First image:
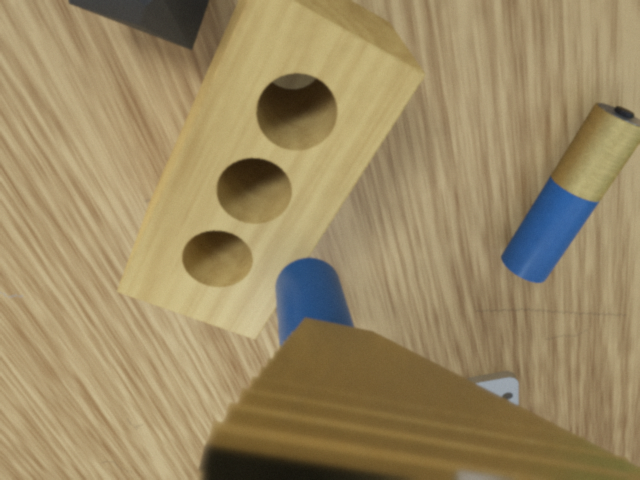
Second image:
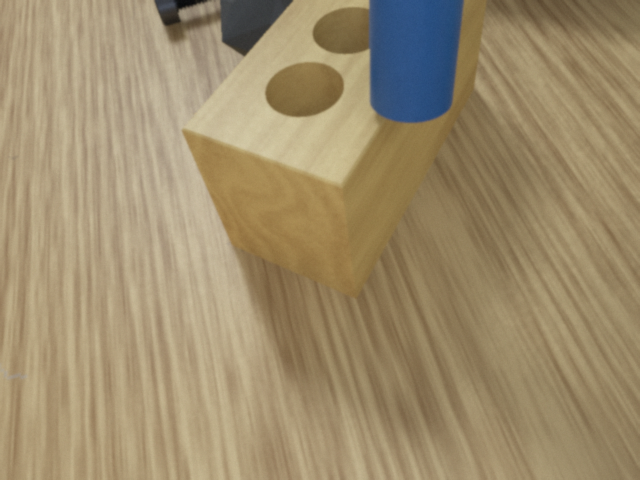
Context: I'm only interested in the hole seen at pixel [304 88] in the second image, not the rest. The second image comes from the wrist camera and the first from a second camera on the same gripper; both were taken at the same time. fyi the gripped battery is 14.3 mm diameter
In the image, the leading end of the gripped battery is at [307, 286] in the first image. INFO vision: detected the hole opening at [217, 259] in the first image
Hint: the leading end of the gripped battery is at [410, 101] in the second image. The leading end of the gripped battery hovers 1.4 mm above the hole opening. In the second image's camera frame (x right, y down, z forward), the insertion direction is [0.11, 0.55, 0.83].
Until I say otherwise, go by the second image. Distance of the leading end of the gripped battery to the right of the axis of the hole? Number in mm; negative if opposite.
18.8
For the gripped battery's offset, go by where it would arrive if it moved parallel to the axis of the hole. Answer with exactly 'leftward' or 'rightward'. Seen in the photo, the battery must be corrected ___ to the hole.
leftward
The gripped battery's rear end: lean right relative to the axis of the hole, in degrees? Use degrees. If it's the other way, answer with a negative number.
3
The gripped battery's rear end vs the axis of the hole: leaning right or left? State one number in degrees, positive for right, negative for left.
3
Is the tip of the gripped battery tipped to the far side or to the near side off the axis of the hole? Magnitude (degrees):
11° to the near side
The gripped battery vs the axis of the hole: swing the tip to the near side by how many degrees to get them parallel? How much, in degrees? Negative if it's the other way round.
-11
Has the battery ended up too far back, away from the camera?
No
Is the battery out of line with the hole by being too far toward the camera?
Yes
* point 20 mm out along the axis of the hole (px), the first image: [208, 323]
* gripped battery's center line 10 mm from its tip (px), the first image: [312, 309]
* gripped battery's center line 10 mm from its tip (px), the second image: [413, 47]
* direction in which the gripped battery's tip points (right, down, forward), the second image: [0.07, 0.70, 0.71]
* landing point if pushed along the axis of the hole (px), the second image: [410, 107]
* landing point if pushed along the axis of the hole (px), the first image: [307, 282]
